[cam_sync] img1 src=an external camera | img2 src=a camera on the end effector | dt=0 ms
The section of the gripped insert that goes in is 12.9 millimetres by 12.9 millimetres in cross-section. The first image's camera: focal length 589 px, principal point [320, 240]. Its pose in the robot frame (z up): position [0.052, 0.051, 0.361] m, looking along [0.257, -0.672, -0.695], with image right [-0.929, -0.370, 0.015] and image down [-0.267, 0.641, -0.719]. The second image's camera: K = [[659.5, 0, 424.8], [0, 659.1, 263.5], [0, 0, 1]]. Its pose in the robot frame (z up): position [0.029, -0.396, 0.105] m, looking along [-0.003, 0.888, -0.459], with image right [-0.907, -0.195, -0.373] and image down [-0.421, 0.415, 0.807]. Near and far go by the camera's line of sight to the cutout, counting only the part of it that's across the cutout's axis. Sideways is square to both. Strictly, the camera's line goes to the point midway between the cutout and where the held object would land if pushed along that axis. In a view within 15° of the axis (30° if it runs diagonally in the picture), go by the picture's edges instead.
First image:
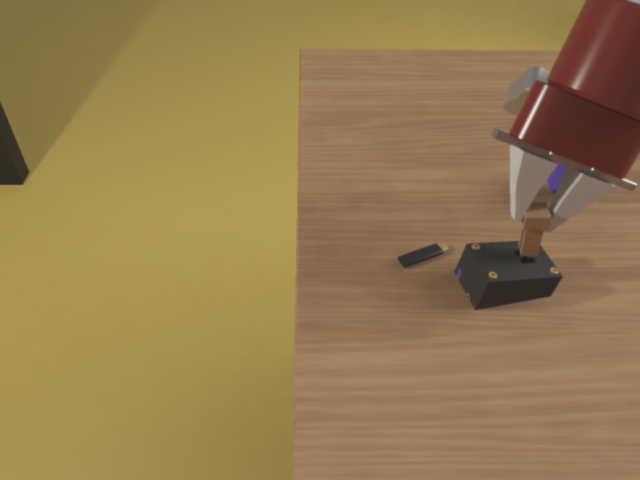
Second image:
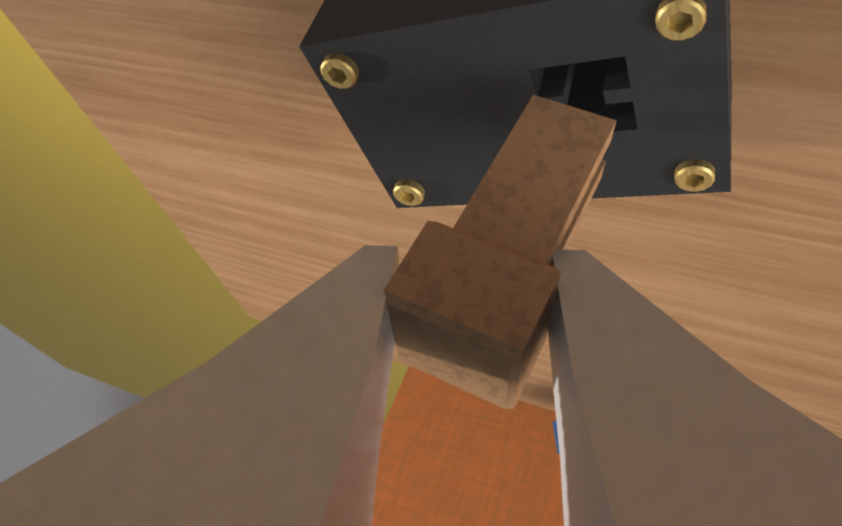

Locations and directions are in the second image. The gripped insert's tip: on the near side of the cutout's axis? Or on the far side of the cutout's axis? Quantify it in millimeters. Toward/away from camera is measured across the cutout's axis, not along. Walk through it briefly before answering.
The second image: leading end at [569, 135], cutout at [584, 100]
The first image: leading end at [527, 251], cutout at [525, 256]
Let g be the gap along the axis, d the offset away from the second image's camera, and s the offset to the right in the second image
s ≈ -1.2 mm
In the second image it looks 5.5 mm out along the axis: 0.67 g + 0.74 d + 0.01 s = 5.5
In the first image it looks 4.7 mm out along the axis: 0.8 g - 0.53 d + 0.27 s = 4.7
Solving: g = 7.0 mm, d = 1.1 mm
=> 1.1 mm to the far side
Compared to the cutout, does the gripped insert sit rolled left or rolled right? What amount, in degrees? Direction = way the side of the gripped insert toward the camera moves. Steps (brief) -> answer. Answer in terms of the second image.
Across its leading end, its midline runs from [535, 124] to [605, 146]
Matched to the cutout, that would run from [535, 133] to [605, 137]
So it's rolled about 19° right
=> 19° right
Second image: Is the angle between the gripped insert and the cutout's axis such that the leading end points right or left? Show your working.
Leading end at [569, 135]
30 mm back along its center line: [490, 283]
If it were straight, that would be at [539, 296]
The difference has a component of 51.3 px left
At about 7.54 px/mm, that's 51.3 / 7.54 = 6.8 mm
Its tail end leans asin(6.8 / 30) = 13° that way, so its leading end points right
=> right
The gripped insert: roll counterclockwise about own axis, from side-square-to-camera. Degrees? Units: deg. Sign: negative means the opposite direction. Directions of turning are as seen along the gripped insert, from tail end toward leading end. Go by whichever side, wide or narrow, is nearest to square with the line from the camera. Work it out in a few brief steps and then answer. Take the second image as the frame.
Across its leading end, its midline runs from [535, 124] to [605, 146]
Square to the camera, that would run from [536, 118] to [603, 152]
So it's rolled about 13° counterclockwise
=> 13
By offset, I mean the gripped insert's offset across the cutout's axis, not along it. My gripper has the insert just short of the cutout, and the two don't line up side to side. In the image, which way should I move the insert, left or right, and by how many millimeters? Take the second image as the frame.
Right, 1.2 mm
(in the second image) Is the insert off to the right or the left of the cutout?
It's off to the left.
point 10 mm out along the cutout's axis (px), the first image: [530, 247]
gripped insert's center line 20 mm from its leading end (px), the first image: [531, 232]
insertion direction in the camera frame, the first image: [-0.15, 0.73, 0.66]
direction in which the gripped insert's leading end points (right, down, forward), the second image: [0.46, -0.76, 0.46]
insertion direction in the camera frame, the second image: [0.25, -0.81, 0.53]
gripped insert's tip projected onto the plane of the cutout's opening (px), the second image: [575, 104]
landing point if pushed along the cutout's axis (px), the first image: [524, 257]
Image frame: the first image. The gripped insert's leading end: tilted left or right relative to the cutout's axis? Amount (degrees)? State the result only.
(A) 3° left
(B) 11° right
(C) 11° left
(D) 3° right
B
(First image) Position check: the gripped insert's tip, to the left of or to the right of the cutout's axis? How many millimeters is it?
0.5 mm left
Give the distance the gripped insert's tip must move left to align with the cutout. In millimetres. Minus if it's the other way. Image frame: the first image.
-0.5
